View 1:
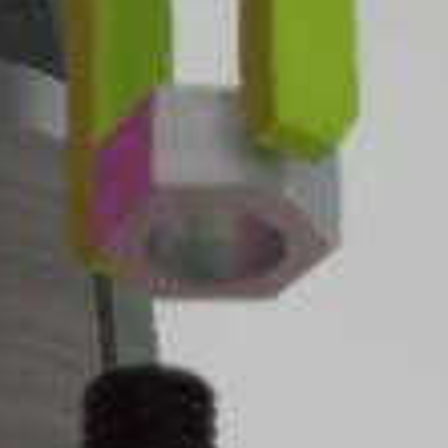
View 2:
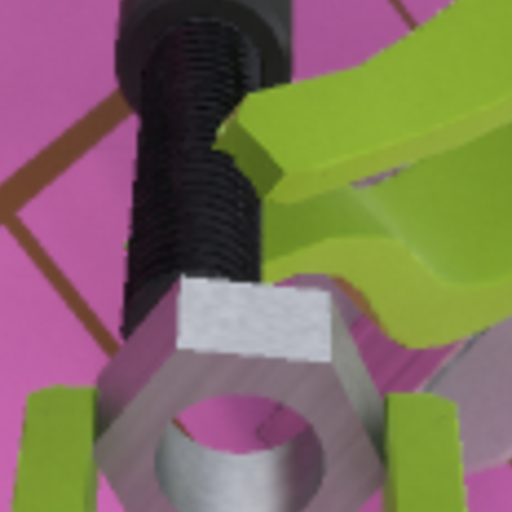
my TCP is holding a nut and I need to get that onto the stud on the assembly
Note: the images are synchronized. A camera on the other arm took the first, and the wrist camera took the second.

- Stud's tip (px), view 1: [149, 393]
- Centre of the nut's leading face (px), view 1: [216, 248]
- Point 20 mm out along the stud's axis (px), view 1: [149, 99]
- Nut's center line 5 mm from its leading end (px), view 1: [216, 175]
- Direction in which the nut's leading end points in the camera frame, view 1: [-0.01, 0.94, -0.35]
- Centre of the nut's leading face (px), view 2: [240, 387]
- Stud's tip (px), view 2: [191, 334]
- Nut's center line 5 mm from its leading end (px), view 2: [240, 443]
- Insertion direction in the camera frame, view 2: [0.01, -0.60, 0.80]
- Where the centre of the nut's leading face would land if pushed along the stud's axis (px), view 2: [242, 290]
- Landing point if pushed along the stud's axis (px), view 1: [218, 388]
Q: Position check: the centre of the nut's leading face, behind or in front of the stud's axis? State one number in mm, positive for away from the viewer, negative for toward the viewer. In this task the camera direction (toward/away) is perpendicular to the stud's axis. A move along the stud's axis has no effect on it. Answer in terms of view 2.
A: -2.9
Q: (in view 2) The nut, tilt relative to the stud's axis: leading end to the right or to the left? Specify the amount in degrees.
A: 0°
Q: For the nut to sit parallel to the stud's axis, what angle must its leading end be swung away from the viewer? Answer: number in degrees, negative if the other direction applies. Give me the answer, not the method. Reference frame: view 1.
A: 0
